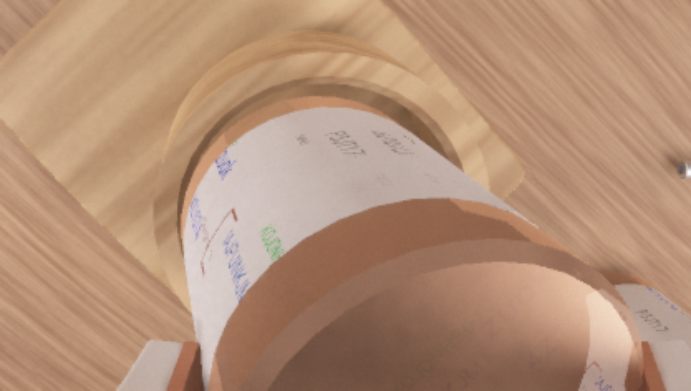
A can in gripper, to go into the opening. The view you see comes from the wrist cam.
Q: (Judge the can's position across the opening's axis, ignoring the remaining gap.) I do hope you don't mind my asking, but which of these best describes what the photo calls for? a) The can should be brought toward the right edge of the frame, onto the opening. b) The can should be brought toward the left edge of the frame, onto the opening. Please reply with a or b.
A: a

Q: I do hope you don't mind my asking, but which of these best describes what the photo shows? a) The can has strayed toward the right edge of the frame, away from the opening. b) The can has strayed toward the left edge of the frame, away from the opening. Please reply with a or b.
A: b

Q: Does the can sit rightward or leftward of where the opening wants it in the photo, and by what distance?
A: Leftward, 3 mm

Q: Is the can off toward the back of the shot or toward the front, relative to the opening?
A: Toward the front

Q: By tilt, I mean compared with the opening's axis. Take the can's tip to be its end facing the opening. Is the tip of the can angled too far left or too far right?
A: Too far left

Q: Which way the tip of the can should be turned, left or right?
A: It should be turned to the right.

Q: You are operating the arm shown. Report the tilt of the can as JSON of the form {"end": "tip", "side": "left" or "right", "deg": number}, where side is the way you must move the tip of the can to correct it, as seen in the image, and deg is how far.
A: {"end": "tip", "side": "right", "deg": 5}

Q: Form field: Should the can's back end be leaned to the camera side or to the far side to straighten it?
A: The back end should be leaned 2° to the camera side.

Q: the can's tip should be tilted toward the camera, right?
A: no
